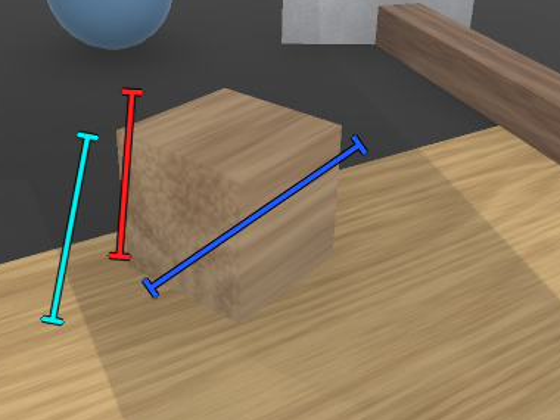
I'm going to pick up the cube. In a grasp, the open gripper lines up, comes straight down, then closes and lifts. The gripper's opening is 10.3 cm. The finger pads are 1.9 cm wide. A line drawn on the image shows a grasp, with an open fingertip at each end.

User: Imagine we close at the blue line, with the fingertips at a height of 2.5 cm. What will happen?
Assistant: It's held firmly, and lifts cleanly.
